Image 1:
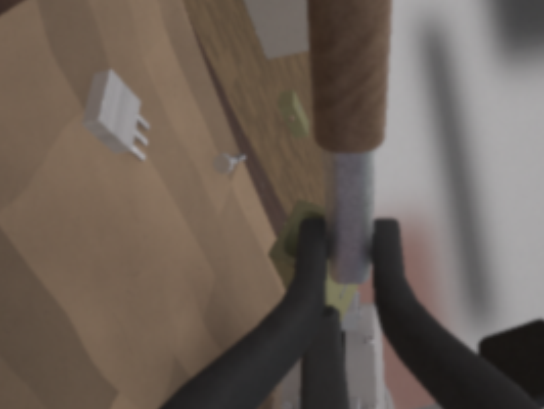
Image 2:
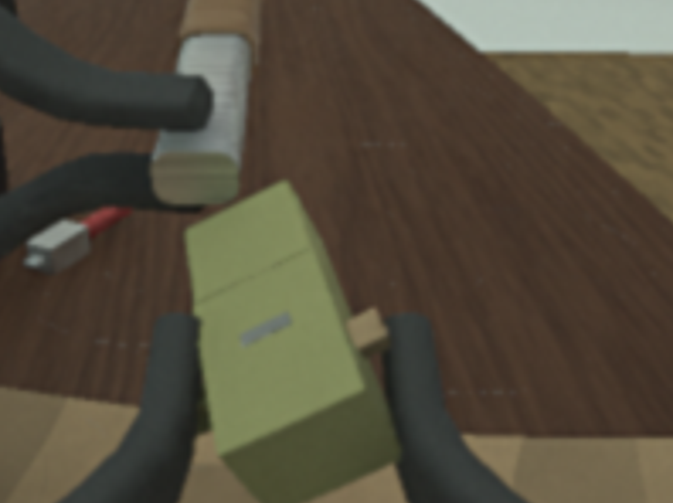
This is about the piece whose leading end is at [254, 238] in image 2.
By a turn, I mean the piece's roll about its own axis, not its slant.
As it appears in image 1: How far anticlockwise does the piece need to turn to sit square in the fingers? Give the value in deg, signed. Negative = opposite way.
+25
